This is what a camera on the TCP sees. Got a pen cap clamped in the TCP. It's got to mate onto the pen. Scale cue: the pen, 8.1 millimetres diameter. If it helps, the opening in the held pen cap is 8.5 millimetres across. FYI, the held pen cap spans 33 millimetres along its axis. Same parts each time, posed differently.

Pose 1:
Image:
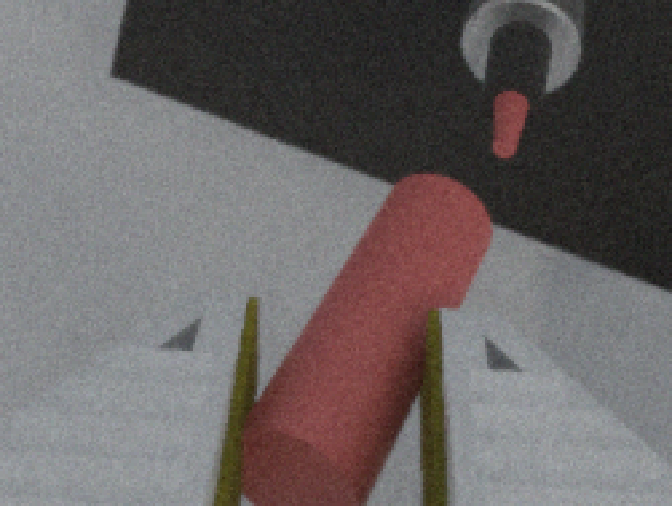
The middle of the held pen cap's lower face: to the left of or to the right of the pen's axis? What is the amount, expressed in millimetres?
left, 5 mm

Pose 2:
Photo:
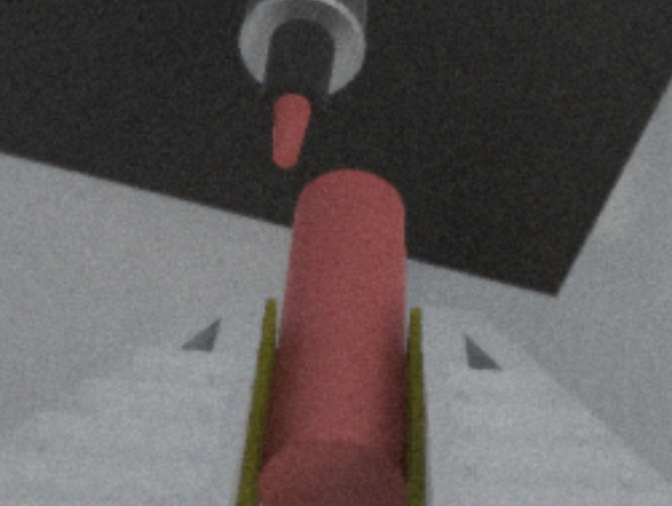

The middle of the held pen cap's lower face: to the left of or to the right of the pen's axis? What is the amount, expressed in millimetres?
right, 7 mm

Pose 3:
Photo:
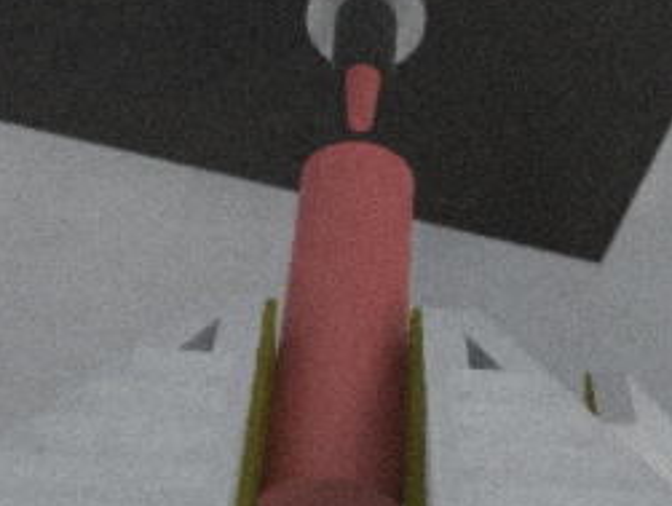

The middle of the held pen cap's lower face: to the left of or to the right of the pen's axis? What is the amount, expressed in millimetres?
0 mm

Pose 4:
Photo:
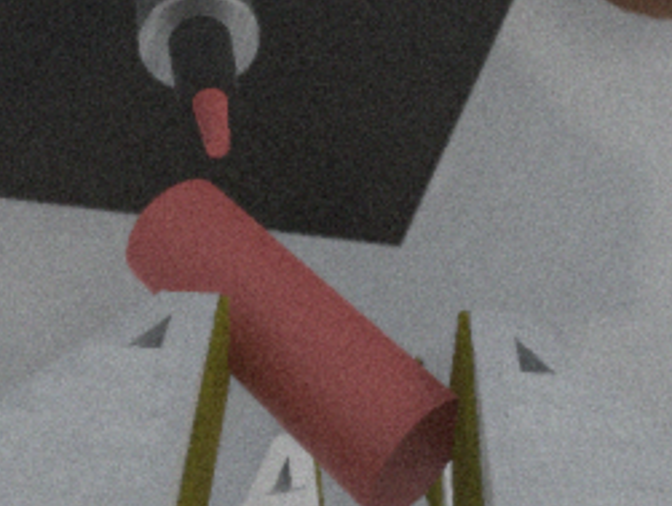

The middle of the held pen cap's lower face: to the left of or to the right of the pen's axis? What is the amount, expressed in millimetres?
left, 5 mm

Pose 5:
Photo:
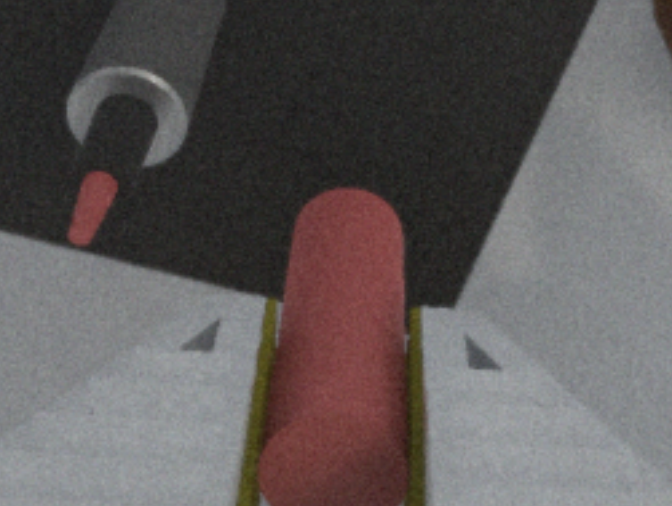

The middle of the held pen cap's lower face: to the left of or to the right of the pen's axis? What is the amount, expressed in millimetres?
right, 27 mm
